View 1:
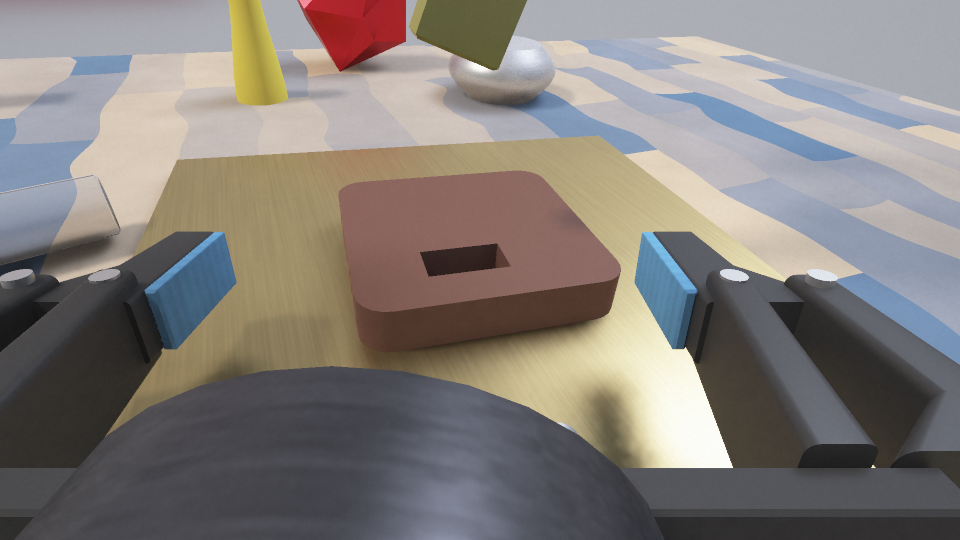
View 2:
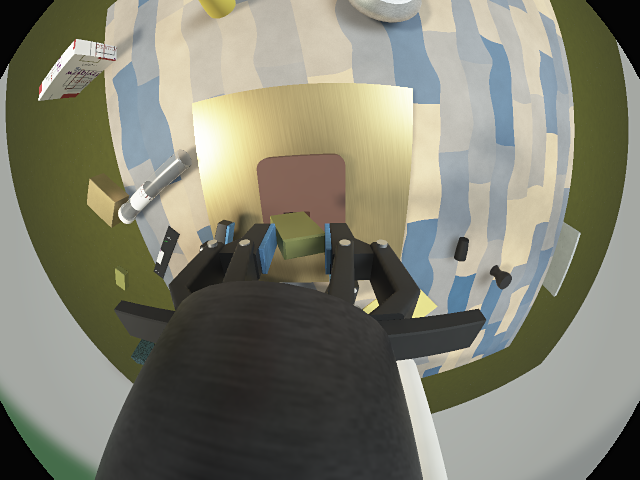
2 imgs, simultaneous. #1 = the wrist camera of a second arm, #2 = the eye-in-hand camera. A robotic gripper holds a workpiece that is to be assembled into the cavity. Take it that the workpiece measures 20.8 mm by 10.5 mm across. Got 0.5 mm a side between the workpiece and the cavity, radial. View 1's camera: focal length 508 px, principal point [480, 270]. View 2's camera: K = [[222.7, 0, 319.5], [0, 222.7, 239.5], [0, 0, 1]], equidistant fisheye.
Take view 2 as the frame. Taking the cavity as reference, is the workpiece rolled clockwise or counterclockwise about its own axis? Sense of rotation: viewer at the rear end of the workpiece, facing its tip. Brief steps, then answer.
Across its tip, its midline runs from [271, 223] to [302, 219]
Matched to the cavity, that would run from [271, 223] to [302, 218]
So it's rolled about 2° clockwise
Answer: Clockwise

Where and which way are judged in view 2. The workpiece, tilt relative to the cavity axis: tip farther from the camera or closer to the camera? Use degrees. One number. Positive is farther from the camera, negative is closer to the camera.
8

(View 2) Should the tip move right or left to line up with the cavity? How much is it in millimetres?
6.2 mm right

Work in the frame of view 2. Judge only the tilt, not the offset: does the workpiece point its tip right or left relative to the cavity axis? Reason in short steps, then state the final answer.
Tip at [287, 221]
30 mm back along its center line: [301, 241]
If it were straight, that would be at [279, 244]
The difference has a component of 20.4 px right
At about 2.03 px/mm, that's 20.4 / 2.03 = 10.0 mm
Its rear end leans asin(10.0 / 30) = 19° that way, so its tip points left
Answer: Left

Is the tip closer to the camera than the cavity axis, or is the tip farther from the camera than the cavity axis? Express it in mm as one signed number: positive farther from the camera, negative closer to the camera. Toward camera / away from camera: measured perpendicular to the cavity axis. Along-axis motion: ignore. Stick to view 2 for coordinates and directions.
-15.9

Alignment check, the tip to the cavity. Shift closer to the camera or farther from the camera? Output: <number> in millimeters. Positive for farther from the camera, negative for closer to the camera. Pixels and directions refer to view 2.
15.9
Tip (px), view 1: [452, 51]
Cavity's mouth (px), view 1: [464, 259]
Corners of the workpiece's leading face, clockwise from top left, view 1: [411, 32], [483, 62], [492, 70], [417, 38]
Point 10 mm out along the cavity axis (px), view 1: [466, 226]
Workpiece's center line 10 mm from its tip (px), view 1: [468, 7]
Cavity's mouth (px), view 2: [297, 218]
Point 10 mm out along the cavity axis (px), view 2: [295, 222]
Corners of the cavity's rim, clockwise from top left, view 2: [283, 212], [309, 211], [310, 224], [284, 225]
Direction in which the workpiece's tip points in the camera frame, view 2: [-0.36, -0.40, 0.84]
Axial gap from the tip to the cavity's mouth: 47.9 mm
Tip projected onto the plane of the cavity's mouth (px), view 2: [295, 198]
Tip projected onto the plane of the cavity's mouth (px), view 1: [448, 227]
